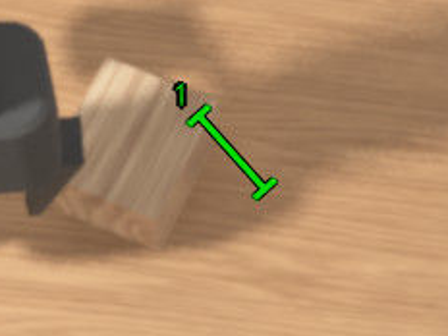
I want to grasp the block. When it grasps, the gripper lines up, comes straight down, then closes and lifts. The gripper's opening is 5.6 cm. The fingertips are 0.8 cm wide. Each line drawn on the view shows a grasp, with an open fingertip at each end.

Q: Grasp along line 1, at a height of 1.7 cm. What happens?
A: A finger hits the block on the way in.
